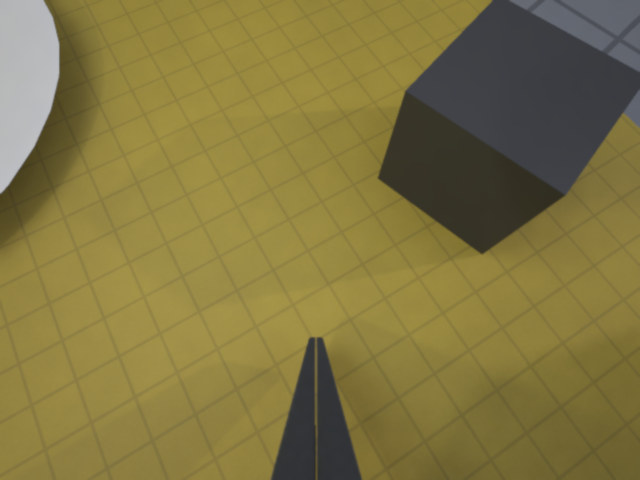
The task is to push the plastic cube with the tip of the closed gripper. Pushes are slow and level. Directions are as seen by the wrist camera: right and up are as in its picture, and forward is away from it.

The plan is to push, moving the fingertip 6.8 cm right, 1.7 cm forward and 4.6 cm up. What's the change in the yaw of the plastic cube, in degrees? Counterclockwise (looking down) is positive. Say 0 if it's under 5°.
26
